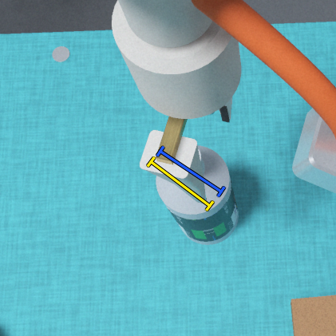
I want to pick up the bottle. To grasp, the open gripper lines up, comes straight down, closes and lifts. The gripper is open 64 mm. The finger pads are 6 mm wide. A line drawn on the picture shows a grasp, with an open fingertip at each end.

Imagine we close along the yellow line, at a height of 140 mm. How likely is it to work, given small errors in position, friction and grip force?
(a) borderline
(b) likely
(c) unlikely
c
